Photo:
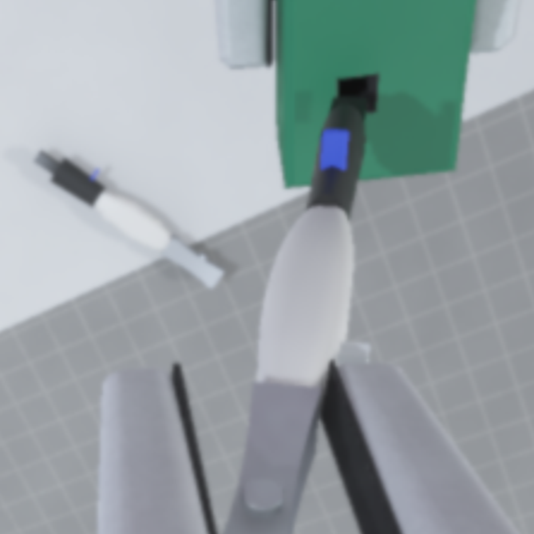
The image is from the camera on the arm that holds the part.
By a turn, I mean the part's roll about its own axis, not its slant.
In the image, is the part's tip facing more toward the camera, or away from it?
away

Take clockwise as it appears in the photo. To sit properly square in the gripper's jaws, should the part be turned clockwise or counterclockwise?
clockwise
